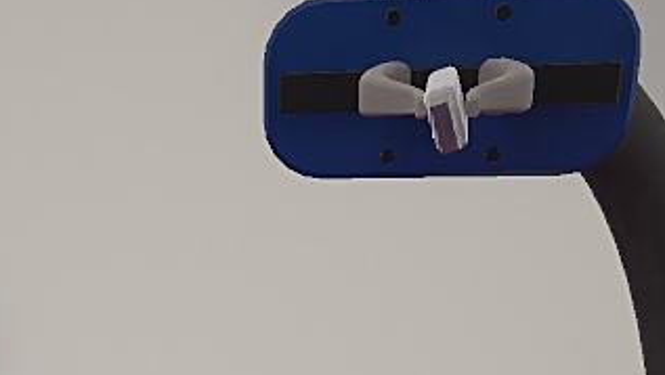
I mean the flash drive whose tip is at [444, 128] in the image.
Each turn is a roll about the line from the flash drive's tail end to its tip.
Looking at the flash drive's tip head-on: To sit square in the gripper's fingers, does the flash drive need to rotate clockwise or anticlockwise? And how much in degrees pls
Clockwise, 18 deg

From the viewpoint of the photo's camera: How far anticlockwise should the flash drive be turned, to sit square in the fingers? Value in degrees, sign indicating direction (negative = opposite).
-18
